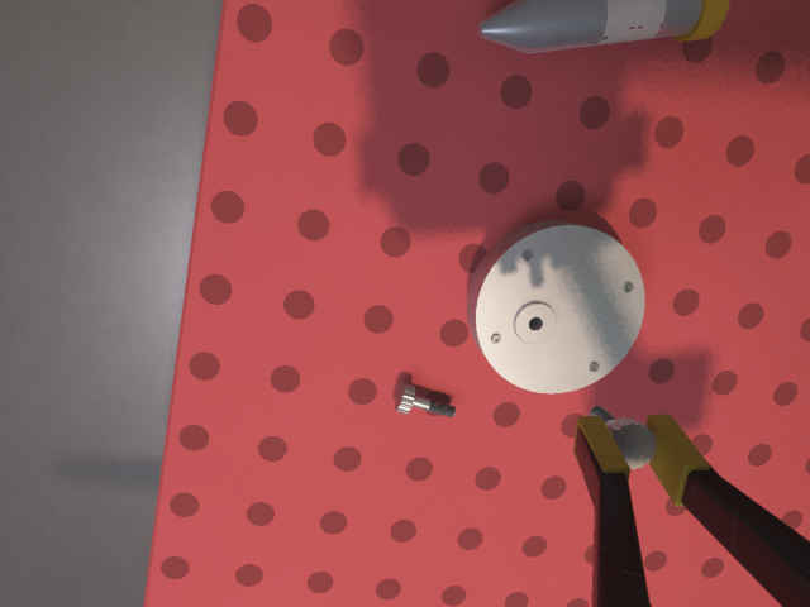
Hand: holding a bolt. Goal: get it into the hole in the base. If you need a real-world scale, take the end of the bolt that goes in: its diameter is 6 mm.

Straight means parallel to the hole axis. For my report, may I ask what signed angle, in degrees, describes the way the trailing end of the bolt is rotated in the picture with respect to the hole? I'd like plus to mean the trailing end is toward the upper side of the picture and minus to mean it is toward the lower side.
+7.3°
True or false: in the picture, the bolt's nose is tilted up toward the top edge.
False
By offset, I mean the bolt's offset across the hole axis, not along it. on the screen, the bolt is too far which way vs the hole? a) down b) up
a
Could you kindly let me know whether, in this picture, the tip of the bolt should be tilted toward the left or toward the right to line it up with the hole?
The tip should be tilted toward the left.
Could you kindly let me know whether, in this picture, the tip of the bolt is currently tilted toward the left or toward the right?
The tip is tilted toward the right.
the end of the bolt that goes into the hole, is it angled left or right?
right
